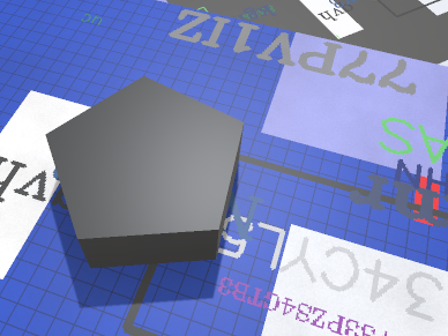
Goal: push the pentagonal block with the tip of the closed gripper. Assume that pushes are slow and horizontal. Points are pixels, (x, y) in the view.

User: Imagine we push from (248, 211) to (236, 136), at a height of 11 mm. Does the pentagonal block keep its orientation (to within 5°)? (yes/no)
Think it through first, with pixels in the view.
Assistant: In the view, it goes mostly up.
The center of mass is at (148, 173).
The push's line passes right of the center of mass.
Pushing up, right of the center of mass, turns it counterclockwise.
Answer: no
